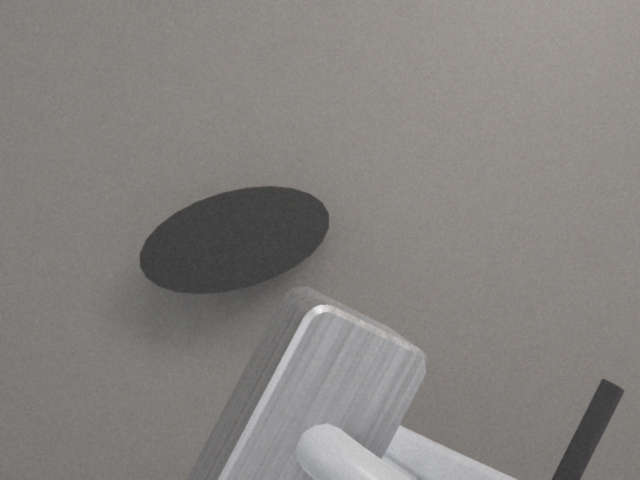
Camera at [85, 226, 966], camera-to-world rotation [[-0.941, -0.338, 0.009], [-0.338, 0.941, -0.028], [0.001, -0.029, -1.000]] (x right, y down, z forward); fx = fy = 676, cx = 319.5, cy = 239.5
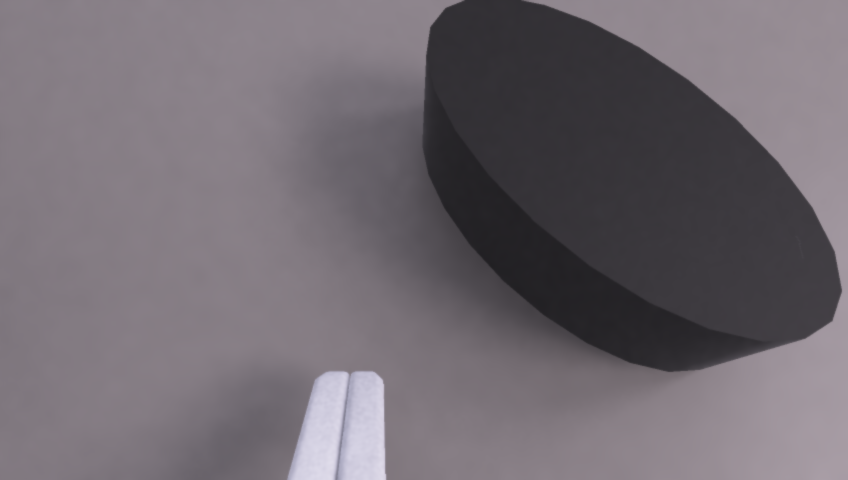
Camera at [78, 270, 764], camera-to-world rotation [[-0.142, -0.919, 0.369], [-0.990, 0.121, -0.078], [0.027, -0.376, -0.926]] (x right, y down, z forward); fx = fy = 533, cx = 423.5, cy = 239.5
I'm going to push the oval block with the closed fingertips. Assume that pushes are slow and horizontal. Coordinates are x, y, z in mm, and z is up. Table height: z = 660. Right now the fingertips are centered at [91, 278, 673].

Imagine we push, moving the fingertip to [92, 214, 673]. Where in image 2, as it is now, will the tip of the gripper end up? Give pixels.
[714, 322]

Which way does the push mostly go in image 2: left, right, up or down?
right

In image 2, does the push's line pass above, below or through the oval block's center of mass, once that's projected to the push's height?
Below it

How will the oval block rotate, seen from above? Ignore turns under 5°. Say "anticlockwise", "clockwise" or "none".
anticlockwise

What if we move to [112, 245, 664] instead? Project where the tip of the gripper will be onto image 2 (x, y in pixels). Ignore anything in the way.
[509, 256]

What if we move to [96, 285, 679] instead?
[300, 347]

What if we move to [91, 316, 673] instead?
[116, 417]
